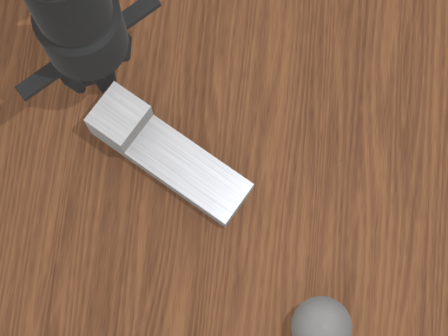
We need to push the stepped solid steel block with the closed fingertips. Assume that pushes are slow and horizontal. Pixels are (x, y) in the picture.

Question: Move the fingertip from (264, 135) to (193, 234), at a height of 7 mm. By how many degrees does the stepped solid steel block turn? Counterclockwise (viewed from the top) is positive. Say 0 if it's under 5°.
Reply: -41
